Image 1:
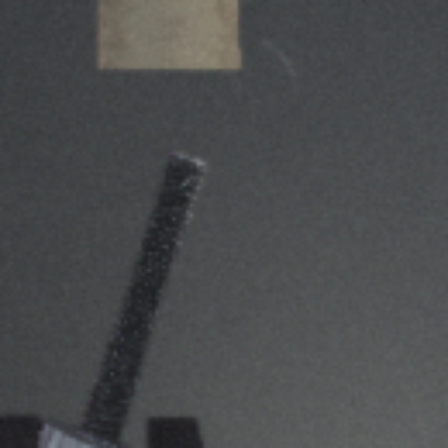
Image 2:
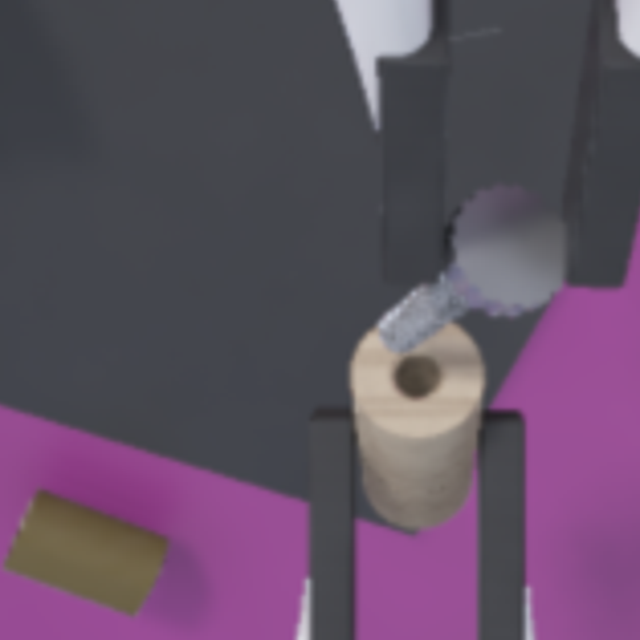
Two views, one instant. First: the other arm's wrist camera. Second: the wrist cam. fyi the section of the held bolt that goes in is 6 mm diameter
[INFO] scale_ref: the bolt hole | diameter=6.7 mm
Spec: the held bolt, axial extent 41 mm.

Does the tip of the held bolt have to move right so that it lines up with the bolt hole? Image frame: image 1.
no
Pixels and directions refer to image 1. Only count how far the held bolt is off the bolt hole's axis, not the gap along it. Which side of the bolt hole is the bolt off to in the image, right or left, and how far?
Right, 2.4 mm
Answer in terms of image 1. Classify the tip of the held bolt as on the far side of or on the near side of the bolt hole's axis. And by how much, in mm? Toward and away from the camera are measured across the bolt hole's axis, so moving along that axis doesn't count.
far side, 1.7 mm
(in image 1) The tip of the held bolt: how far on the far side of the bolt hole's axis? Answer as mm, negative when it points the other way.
1.7
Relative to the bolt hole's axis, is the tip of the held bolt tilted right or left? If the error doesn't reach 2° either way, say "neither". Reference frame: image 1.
right
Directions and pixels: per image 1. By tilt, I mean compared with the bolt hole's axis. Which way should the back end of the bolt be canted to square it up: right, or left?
It should be canted right.
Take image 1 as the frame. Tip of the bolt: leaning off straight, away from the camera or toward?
Away
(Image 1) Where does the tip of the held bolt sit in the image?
(188, 157)
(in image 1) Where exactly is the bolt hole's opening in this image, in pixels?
(168, 69)
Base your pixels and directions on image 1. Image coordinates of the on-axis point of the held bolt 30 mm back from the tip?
(115, 385)
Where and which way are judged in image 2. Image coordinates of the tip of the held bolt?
(398, 333)
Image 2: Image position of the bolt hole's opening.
(417, 374)
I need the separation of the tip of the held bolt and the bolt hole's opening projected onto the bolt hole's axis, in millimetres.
11.5 mm
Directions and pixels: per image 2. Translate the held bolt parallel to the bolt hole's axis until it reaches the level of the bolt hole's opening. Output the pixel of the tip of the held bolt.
(399, 363)
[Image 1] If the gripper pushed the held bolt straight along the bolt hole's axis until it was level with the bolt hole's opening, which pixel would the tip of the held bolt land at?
(187, 69)
